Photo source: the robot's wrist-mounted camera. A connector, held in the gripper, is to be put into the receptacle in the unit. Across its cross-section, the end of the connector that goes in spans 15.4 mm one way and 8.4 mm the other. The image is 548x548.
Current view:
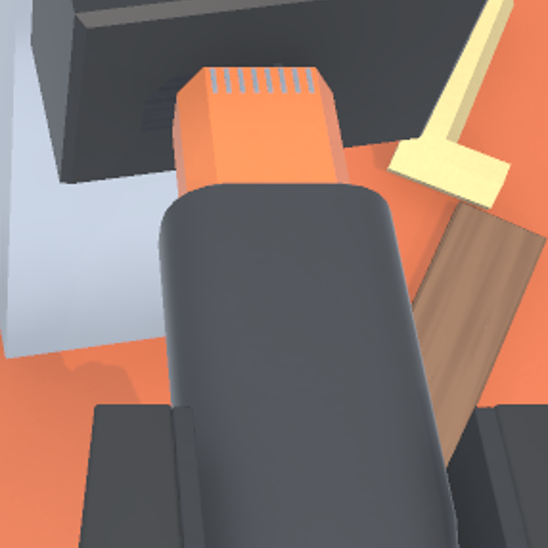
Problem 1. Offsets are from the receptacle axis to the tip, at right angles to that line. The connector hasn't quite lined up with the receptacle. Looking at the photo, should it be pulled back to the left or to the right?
It should be pulled back to the left.
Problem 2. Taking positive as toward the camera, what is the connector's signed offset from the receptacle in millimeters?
+1 mm
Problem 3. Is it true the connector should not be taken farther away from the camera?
No
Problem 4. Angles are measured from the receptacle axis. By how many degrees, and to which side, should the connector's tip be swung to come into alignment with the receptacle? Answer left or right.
5.1 degrees, left
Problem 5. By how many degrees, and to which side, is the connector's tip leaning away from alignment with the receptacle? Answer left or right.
5.1 degrees, right
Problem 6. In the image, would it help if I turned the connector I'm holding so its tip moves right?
No
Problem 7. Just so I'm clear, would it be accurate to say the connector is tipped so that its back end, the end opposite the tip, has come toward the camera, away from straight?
Yes
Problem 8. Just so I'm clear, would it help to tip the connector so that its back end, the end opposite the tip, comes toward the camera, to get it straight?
No
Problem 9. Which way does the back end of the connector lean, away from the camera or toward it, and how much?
Toward the camera, 14.5 degrees.
